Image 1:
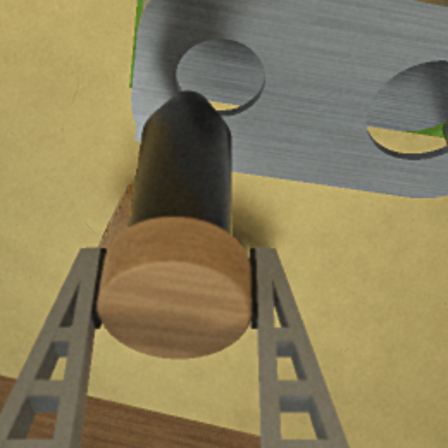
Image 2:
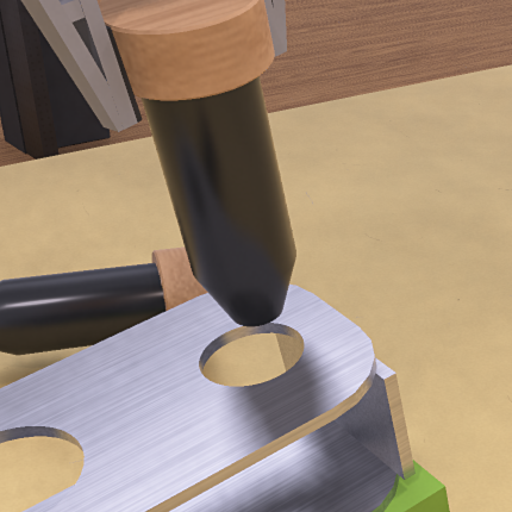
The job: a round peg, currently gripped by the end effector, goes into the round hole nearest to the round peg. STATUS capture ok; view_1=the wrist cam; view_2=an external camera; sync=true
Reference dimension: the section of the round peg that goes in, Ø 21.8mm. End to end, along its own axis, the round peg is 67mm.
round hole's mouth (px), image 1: (220, 79)
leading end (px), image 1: (188, 110)
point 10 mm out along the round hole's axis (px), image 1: (220, 104)
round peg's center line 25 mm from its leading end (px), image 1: (184, 173)
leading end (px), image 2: (257, 311)
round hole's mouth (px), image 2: (251, 353)
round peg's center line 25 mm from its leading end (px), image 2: (231, 209)
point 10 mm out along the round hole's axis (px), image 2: (240, 314)
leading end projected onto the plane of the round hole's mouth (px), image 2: (261, 325)
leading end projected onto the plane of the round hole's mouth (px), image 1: (189, 101)

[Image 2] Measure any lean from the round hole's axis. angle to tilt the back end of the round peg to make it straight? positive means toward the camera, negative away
-2°

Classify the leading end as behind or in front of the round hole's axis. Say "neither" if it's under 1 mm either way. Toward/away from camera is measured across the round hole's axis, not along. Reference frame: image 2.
behind

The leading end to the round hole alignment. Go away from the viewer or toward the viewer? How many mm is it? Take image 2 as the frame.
toward, 9.5 mm

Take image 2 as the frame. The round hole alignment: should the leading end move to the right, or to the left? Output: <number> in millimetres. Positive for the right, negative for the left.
-3.6

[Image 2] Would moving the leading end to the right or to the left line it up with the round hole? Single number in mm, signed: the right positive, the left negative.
-3.6

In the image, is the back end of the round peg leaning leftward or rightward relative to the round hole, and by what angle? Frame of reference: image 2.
Rightward, 2°

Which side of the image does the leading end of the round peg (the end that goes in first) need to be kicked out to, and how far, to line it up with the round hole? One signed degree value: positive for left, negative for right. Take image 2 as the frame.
-2°

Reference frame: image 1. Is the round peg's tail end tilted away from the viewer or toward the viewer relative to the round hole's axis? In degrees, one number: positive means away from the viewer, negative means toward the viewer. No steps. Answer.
-3

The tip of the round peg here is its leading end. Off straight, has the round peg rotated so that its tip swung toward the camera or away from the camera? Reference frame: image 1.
Away from the camera
